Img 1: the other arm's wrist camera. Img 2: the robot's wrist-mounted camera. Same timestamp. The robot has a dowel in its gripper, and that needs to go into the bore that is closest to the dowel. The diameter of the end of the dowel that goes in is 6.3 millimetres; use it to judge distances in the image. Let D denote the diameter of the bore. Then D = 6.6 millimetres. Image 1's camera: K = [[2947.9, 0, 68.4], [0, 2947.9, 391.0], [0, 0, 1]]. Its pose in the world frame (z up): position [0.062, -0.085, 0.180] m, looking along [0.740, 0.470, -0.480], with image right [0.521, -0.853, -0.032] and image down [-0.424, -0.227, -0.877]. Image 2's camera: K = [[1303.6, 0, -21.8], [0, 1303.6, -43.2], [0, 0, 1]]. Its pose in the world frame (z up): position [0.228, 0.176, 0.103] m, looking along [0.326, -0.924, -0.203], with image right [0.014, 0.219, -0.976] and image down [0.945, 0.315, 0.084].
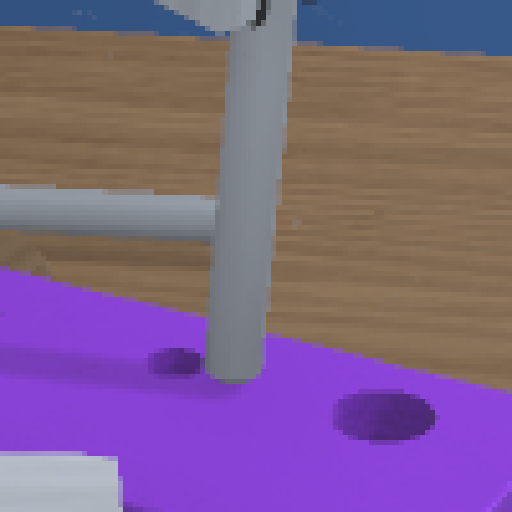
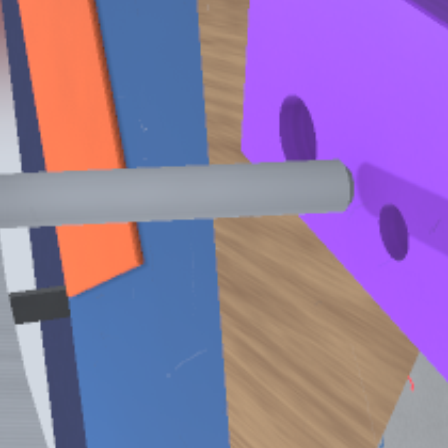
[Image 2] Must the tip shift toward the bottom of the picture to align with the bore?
Yes
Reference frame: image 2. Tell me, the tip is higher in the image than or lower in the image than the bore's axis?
Higher
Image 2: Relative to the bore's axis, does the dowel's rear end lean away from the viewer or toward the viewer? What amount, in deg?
Away, 4.3 deg
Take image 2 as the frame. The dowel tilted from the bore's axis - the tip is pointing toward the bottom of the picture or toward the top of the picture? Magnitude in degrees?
Down, 4.6 deg
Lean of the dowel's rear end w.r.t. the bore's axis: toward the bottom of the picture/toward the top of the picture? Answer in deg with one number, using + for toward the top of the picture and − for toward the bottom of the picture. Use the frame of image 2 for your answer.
4.6
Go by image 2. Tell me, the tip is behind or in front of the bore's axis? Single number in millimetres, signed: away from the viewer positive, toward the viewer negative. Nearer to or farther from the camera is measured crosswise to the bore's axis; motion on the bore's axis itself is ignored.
6
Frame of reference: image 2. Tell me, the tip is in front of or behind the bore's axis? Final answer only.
Behind
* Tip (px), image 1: (232, 373)
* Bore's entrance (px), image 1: (174, 363)
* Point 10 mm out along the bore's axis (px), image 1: (173, 281)
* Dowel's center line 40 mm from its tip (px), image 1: (262, 36)
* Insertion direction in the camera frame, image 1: [0.03, 0.88, 0.48]
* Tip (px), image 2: (347, 185)
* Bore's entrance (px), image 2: (393, 232)
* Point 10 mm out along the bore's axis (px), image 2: (314, 243)
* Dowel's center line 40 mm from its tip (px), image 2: (20, 200)
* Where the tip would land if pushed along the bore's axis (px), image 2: (360, 183)
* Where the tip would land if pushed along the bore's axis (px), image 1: (232, 387)
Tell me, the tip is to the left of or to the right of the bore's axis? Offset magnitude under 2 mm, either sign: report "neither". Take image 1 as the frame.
Right
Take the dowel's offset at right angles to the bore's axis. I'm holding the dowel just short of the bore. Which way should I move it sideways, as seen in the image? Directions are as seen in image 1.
Left.
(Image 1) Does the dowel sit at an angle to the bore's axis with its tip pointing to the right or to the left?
Left
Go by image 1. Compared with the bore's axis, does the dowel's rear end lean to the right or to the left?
Right
